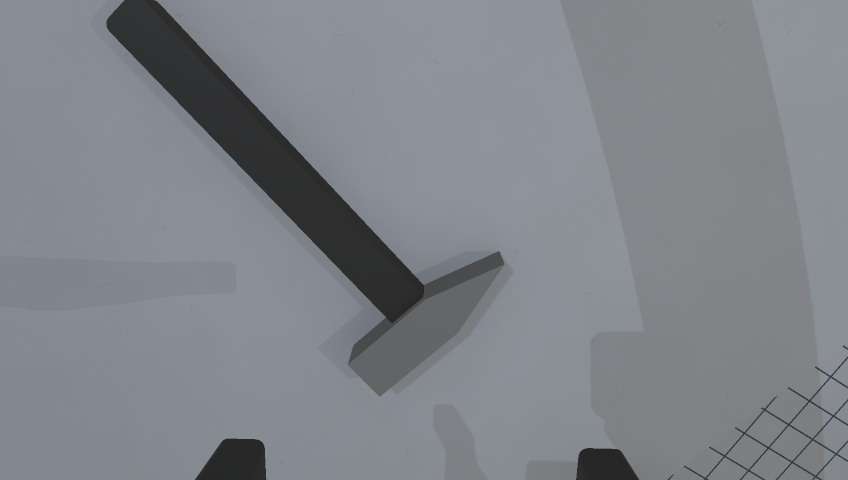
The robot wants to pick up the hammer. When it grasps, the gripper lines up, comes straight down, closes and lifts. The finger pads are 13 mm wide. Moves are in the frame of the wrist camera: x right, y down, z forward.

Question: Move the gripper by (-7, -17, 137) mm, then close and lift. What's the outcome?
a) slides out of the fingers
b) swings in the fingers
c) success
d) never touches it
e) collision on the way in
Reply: c

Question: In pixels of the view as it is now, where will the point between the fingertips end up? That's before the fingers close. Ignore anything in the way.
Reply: (407, 314)

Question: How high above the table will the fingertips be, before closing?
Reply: 16 mm

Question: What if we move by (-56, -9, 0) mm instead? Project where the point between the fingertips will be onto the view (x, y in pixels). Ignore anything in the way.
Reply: (166, 430)

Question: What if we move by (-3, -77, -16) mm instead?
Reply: (407, 103)

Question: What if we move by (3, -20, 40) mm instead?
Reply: (432, 347)

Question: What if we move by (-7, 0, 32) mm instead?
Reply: (397, 425)

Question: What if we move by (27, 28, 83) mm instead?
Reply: (496, 460)
